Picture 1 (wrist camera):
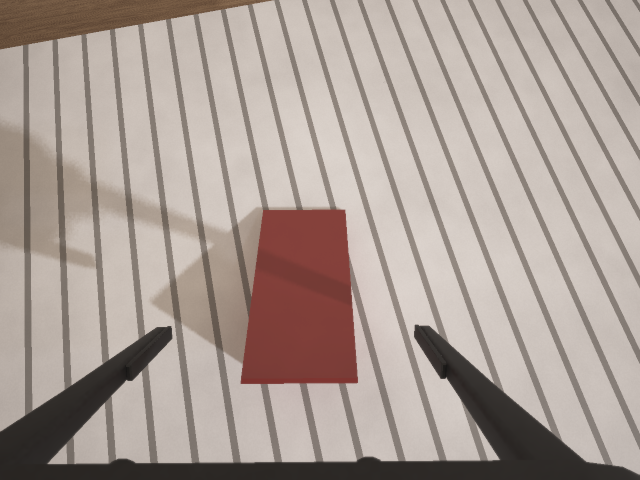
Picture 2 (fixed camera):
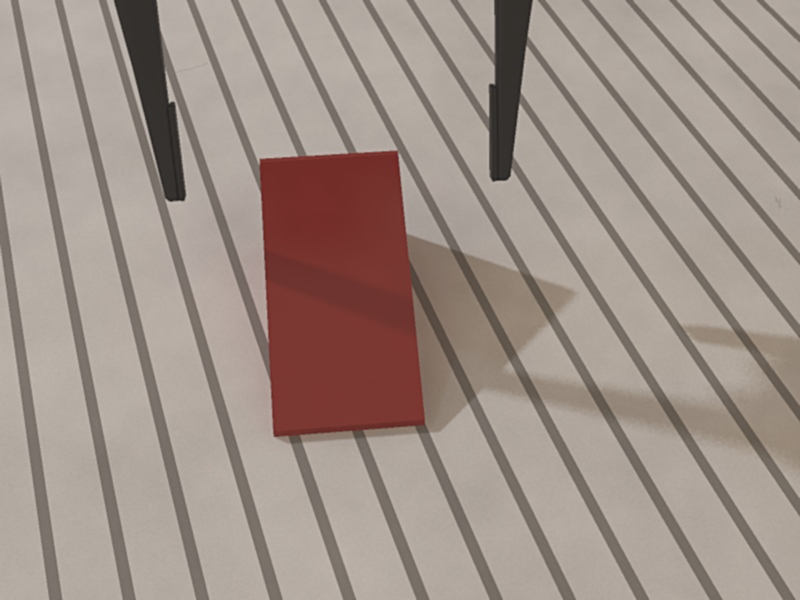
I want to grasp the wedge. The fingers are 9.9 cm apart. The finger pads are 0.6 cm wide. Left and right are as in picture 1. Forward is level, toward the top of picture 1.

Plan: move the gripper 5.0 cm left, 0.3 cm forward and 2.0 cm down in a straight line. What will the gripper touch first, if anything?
The wedge
